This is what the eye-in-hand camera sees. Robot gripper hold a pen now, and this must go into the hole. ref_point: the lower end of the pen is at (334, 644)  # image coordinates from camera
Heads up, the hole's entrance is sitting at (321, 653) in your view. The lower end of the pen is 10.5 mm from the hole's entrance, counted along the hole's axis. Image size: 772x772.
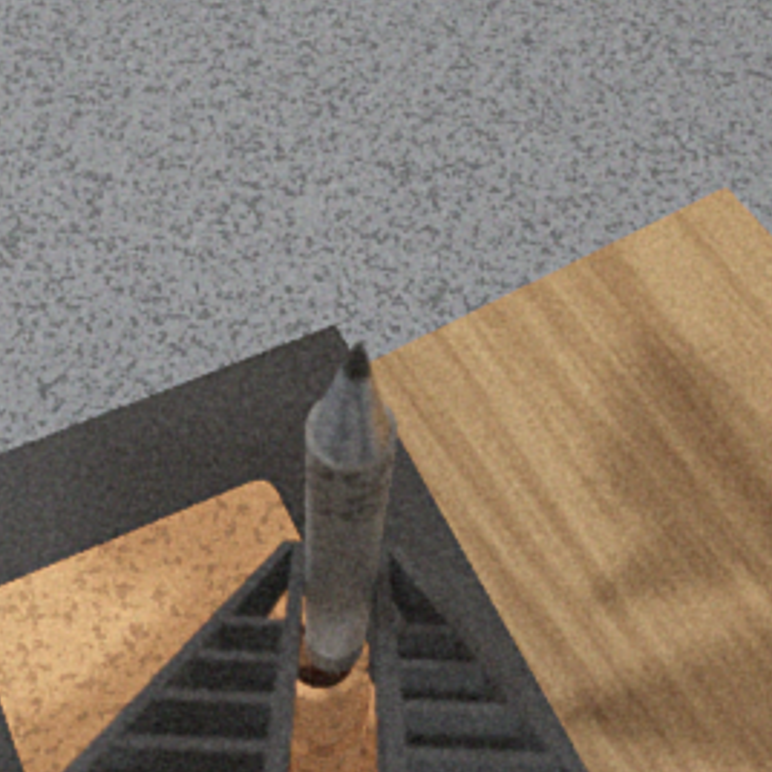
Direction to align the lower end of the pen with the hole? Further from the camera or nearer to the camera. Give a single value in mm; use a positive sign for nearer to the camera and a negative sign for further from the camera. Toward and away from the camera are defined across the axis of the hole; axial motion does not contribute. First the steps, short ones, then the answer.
Leading end at (334, 644), hole at (321, 653)
Gap along the axis ≈ 10.5 mm
Pushed straight in, it lands at (332, 662)
Its miss has a component of 8.1 px nearer to the camera
Scale that way ≈ 5.59 px/mm
Offset = 8.1 / 5.59 = 1.4 mm
Final answer: -1.4
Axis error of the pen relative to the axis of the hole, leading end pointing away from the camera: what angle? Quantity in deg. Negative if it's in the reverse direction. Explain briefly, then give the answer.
If it were straight, the pen would be seen about 17° from end-on
It's seen about 17° from end-on
Its top leans 17 - 17 = 0°
Final answer: 0
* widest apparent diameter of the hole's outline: 71 px
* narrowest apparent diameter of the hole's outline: 69 px
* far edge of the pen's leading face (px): (335, 622)
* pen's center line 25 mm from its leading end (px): (338, 594)
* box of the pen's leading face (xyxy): [310, 622, 357, 667]
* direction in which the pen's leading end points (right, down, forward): [-0.04, 0.48, 0.87]
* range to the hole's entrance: 20.2 cm
